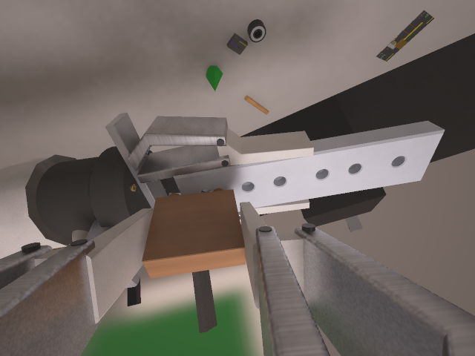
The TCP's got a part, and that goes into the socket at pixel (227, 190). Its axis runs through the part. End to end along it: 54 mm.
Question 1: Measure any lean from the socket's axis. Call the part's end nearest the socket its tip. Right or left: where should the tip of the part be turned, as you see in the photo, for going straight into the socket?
right

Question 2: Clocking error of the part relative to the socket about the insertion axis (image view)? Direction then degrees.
CW 8.0 deg

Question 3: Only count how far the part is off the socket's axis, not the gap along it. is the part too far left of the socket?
yes

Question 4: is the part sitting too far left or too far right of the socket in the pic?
too far left

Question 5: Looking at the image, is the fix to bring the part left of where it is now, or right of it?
The fix is to bring it right.
